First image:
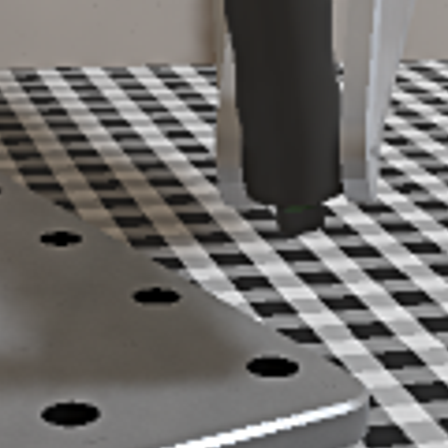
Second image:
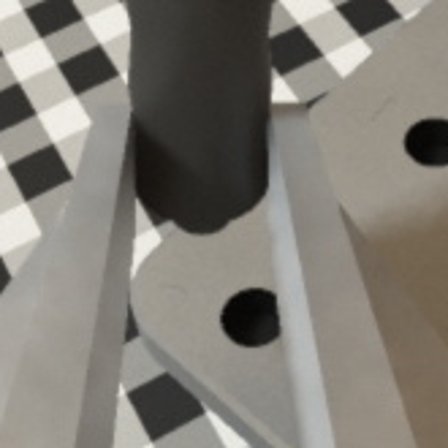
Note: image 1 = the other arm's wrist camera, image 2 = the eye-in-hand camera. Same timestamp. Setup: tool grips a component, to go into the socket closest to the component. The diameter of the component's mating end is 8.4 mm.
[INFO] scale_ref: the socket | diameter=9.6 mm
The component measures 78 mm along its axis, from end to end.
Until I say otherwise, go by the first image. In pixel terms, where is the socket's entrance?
(272, 367)
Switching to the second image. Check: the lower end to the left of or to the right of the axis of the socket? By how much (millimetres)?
4 mm left
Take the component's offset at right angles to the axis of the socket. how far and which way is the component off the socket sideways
4 mm left
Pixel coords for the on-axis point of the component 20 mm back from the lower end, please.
(200, 97)
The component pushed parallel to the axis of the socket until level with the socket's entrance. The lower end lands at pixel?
(227, 322)
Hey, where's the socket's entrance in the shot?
(253, 317)
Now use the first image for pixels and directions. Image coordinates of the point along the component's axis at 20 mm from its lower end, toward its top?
(289, 115)
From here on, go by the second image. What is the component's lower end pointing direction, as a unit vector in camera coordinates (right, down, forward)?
[0.01, 0.82, 0.58]
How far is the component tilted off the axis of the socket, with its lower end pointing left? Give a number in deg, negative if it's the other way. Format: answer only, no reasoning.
8
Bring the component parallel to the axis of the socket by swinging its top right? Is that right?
No
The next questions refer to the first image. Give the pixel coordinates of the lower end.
(301, 225)
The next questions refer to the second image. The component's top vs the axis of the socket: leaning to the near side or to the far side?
Far side
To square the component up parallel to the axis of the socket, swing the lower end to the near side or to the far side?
Far side
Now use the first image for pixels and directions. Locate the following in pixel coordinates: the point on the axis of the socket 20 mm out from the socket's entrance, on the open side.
(277, 261)
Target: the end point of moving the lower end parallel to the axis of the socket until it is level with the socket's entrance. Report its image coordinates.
(294, 367)
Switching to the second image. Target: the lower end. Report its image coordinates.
(201, 212)
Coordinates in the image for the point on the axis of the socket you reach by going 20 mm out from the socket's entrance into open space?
(237, 236)
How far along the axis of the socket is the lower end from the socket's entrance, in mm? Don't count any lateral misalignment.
27 mm
